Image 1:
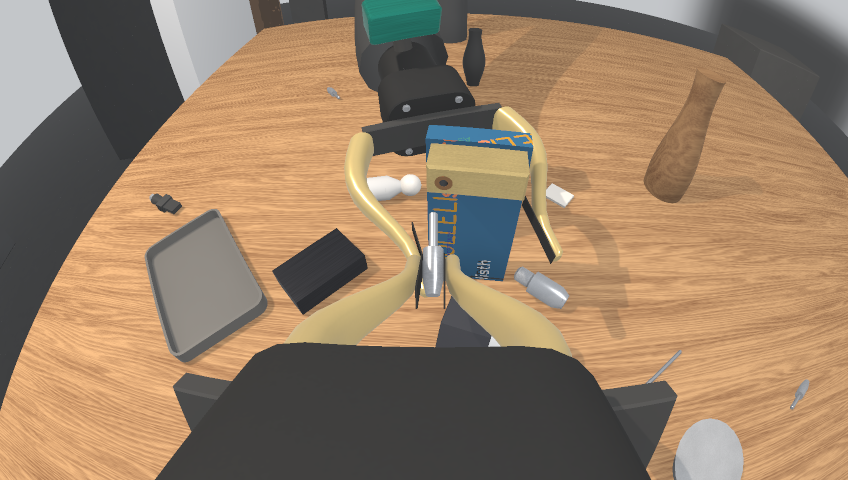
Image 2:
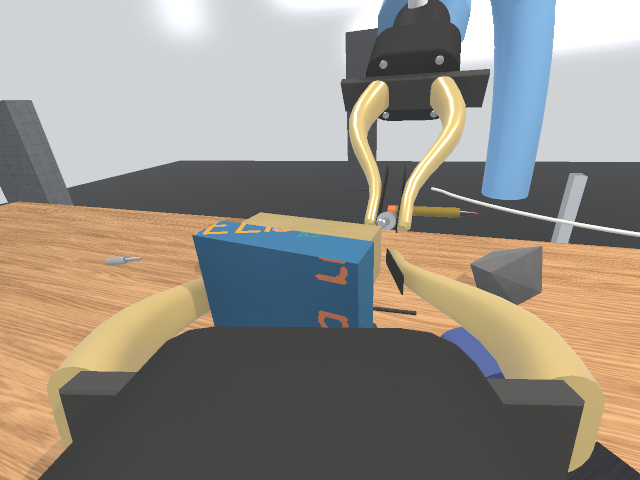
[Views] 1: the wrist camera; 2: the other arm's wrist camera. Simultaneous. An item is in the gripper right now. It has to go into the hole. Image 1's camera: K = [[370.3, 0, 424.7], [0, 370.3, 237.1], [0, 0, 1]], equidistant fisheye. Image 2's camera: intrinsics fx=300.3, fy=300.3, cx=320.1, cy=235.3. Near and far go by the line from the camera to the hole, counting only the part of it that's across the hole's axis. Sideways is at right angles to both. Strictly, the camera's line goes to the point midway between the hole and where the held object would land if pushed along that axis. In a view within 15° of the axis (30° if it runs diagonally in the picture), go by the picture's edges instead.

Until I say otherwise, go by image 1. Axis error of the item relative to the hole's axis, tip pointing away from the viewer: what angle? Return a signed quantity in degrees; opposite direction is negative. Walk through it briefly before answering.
If it were straight, the item would be seen about 46° from end-on
It's seen about 63° from end-on
Its tail end leans 63 - 46 = 17° away from the viewer, so its tip points toward the viewer
Final answer: -17
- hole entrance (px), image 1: (443, 183)
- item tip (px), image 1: (433, 213)
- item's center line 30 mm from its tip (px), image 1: (433, 275)
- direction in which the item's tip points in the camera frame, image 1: [0.02, -0.92, 0.40]
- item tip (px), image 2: (380, 223)
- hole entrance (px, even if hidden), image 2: (359, 242)
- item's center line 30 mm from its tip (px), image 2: (388, 220)
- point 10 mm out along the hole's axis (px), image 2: (367, 233)
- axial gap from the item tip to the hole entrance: 21.6 mm
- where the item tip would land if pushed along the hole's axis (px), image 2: (365, 244)
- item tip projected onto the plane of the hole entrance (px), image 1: (438, 182)
